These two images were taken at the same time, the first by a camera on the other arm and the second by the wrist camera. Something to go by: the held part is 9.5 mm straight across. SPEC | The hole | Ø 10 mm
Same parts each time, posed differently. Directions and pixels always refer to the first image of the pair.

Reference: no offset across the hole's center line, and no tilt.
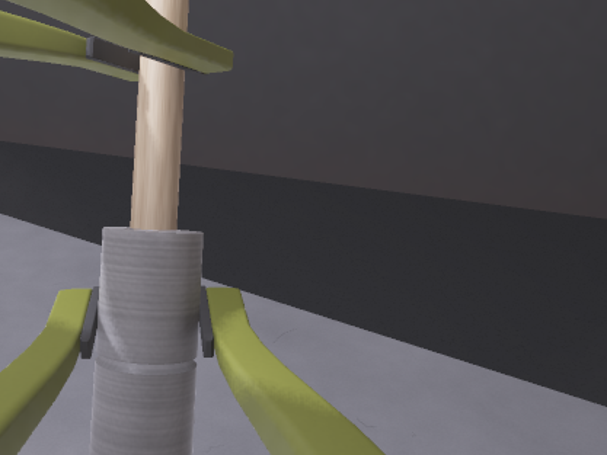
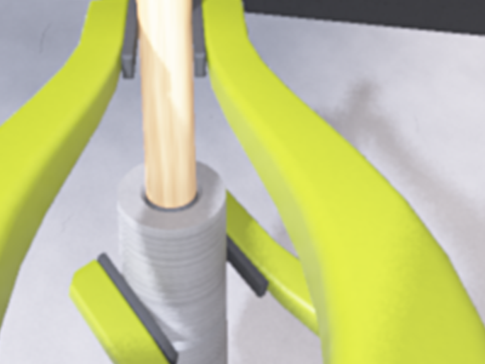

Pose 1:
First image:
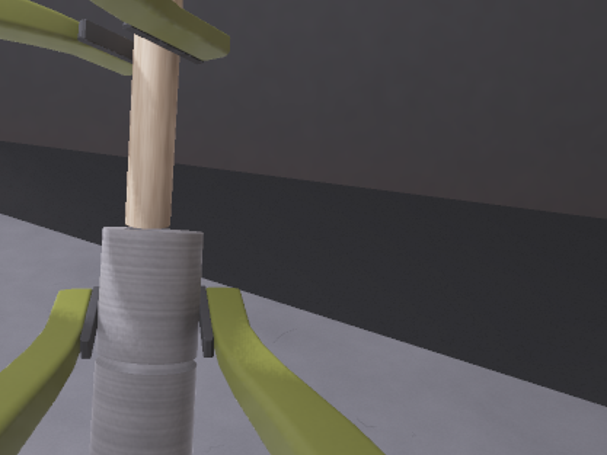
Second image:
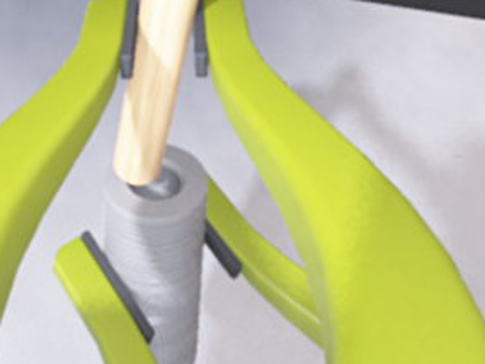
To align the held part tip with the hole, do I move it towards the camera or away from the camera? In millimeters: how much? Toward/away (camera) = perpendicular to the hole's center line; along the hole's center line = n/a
Towards, 4.3 mm

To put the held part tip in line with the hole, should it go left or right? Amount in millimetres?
Right, 1.2 mm

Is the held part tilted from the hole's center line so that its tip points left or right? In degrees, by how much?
0 degrees

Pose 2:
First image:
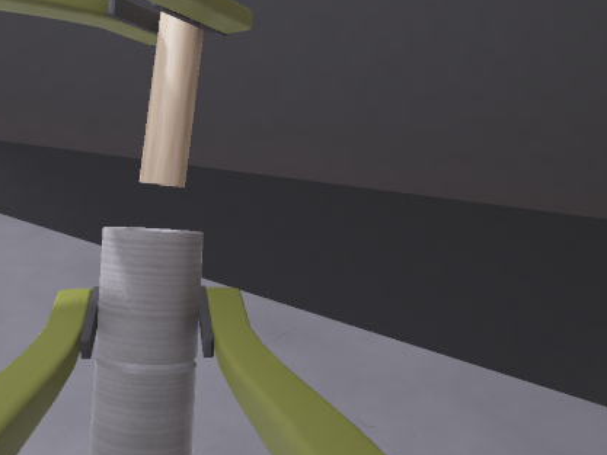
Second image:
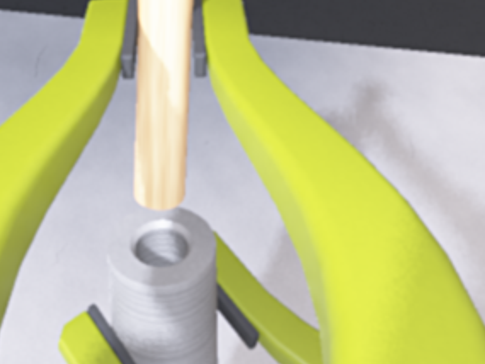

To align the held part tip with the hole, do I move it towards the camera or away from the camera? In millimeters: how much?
Towards, 1.5 mm

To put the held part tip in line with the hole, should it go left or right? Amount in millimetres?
Left, 1.2 mm

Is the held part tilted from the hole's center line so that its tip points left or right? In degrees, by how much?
Left, 4 degrees

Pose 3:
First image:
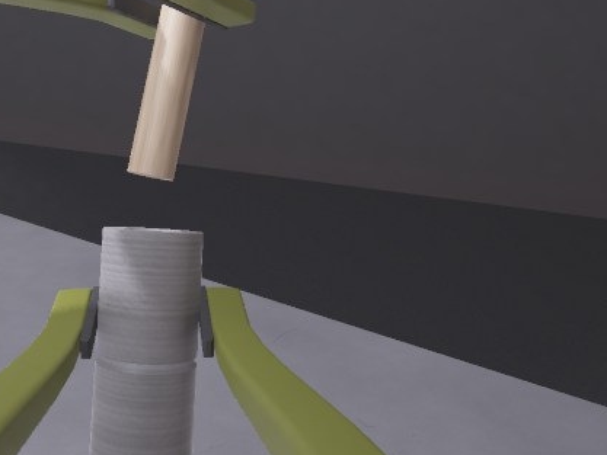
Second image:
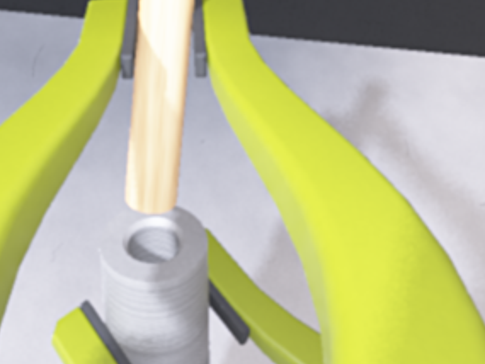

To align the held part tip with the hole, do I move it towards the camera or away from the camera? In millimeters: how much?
Away, 1.6 mm

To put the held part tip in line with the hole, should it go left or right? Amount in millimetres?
Right, 1.2 mm

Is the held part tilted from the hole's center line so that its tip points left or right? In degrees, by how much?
Left, 8 degrees
